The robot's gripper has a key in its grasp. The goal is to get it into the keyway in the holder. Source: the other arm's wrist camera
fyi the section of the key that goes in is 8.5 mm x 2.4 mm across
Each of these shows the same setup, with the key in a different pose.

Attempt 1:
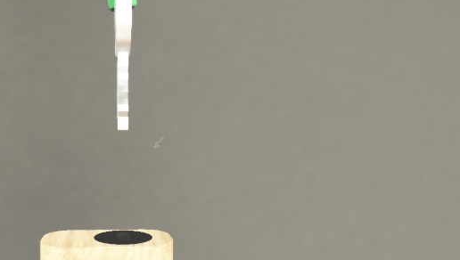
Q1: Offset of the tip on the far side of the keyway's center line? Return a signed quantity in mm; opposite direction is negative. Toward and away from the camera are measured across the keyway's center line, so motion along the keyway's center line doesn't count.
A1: 0.0
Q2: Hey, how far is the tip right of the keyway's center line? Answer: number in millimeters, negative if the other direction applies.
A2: 0.0
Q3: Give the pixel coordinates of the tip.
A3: [122, 129]
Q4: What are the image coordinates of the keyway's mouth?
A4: [123, 237]
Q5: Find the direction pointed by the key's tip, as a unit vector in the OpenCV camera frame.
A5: [0.00, 1.00, -0.03]
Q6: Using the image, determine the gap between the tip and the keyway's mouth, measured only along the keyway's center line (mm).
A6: 26.7

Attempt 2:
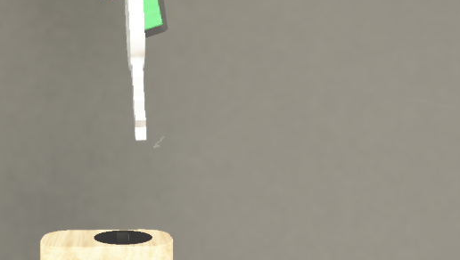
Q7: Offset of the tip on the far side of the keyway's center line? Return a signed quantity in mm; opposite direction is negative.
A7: +0.2
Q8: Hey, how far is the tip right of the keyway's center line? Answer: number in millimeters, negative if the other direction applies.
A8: +4.5
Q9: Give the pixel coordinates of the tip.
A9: [140, 140]
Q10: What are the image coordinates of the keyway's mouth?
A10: [123, 237]
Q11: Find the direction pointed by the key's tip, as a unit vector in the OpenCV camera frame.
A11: [0.05, 0.99, -0.16]
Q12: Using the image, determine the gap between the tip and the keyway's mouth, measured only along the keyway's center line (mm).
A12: 23.9

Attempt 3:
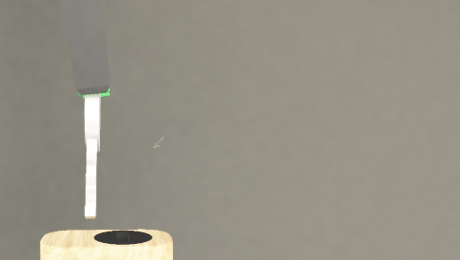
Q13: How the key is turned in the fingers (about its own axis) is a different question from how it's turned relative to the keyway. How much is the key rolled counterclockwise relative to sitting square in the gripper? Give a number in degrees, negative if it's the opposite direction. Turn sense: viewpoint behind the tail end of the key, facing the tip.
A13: 0
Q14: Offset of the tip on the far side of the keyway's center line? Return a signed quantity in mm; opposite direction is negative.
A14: -2.4
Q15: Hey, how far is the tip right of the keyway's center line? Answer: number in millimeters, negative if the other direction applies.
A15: -8.0
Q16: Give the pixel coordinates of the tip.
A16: [90, 217]
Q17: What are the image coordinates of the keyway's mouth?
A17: [123, 237]
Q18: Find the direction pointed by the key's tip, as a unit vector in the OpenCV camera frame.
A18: [0.00, 0.89, -0.45]
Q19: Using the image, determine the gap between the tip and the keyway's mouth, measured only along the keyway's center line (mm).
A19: 5.4

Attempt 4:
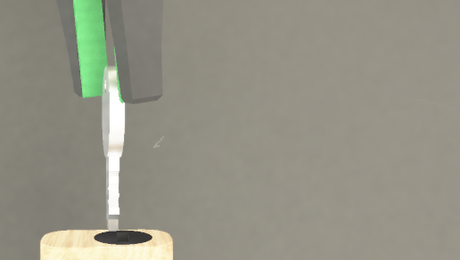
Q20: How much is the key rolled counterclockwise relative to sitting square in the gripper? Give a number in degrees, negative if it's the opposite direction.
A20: -21
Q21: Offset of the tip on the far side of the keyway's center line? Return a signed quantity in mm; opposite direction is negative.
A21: +2.5
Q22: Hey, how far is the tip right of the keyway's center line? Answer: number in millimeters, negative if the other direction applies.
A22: -2.6
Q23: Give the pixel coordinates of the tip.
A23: [112, 229]
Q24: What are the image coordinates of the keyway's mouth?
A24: [123, 237]
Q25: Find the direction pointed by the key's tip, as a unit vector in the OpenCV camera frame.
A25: [0.00, 1.00, -0.03]
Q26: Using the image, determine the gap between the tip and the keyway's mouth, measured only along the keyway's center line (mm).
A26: 1.3

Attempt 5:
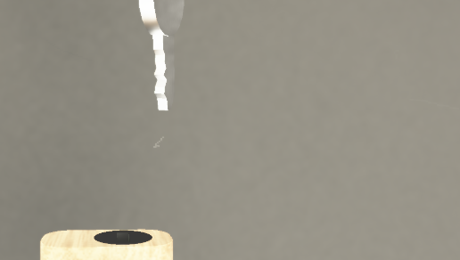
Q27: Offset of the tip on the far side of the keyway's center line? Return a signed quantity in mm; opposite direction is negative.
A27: +1.0
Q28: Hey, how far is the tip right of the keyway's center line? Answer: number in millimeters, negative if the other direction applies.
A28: +10.5
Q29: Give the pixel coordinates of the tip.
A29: [164, 109]
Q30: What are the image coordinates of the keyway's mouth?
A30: [123, 237]
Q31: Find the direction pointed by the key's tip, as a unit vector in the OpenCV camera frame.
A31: [0.03, 0.98, 0.18]
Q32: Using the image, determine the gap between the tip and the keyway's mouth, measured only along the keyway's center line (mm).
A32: 31.6

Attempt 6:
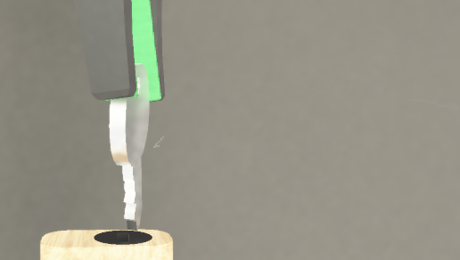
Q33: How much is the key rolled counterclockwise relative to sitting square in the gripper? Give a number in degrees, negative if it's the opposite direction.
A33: +1
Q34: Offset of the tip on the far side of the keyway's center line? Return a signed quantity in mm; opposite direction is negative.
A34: +0.2
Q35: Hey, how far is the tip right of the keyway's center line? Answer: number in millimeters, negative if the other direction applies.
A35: +2.6
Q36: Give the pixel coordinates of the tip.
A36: [133, 227]
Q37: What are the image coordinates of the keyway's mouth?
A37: [123, 237]
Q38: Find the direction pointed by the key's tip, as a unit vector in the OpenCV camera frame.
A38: [0.02, 0.95, 0.31]
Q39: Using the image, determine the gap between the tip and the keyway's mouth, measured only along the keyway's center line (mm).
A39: 2.4

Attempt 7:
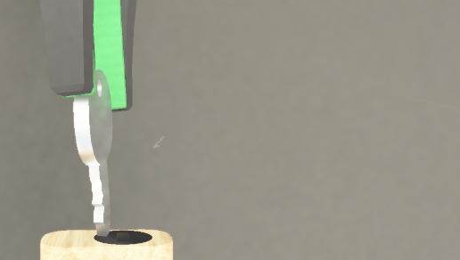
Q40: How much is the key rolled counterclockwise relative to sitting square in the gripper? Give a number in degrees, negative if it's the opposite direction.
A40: +6
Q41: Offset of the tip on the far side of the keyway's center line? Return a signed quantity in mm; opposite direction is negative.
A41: +1.7
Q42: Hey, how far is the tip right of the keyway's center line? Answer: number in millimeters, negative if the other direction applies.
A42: -4.9
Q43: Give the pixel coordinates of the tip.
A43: [103, 234]
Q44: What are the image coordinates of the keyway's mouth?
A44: [123, 237]
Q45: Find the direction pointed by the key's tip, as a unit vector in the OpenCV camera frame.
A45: [0.07, 0.99, 0.10]
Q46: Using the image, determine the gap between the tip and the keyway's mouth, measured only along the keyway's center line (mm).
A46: 0.4

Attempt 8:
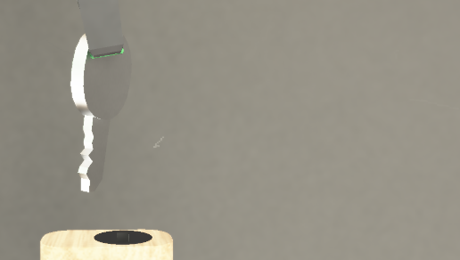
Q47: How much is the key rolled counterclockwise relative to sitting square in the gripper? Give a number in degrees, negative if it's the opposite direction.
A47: -31
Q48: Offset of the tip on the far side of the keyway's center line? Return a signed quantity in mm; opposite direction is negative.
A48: +2.0
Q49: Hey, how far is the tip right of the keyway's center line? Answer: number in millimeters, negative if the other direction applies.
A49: -8.7
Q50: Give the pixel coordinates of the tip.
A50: [87, 190]
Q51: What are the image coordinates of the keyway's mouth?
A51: [123, 237]
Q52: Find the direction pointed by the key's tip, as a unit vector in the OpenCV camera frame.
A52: [-0.13, 0.99, -0.03]
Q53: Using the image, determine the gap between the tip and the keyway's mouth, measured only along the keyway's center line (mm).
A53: 11.2
